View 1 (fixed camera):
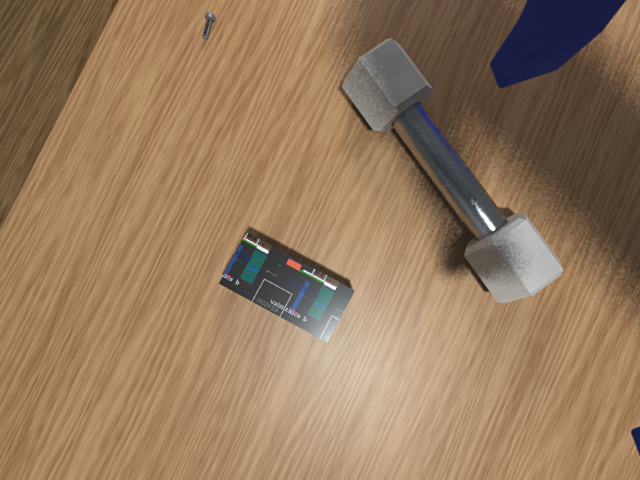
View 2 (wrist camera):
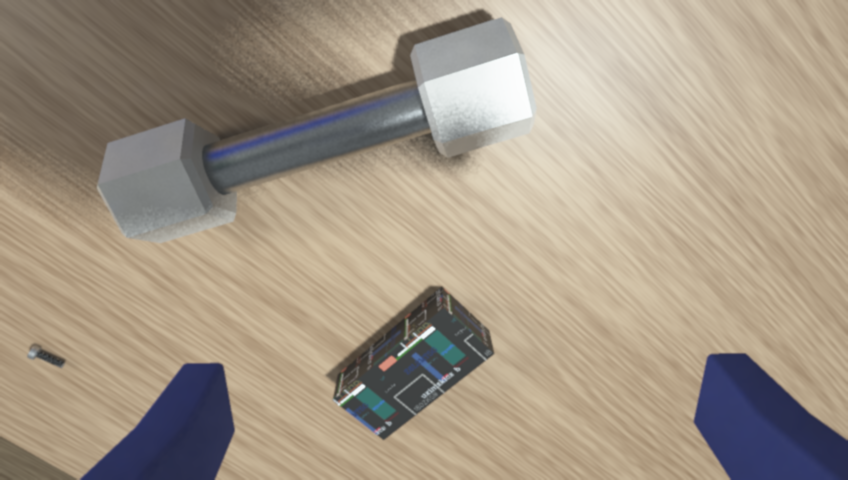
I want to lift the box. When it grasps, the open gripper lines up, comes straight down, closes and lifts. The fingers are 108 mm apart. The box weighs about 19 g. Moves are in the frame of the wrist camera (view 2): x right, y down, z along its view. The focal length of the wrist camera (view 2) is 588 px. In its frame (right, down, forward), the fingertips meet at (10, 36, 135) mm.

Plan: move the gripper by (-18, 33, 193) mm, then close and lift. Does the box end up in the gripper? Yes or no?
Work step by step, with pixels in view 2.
Open fingertips: (312, 363) and (505, 360)
Their height above the table: 9 mm
Way in: clear.
The fingers overlap it by 15 mm from their tips.
Width at the pads: 75 mm
Once gripped, the pads press on it about 10° from head-on.
Weight: about 19 g
Center of mass: (412, 364), 0 mm horizontally from the middle of where it's gripped
The pads can hold that.
Answer: Yes

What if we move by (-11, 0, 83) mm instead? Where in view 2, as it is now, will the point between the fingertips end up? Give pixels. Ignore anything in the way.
(419, 335)

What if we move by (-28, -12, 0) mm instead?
(341, 341)
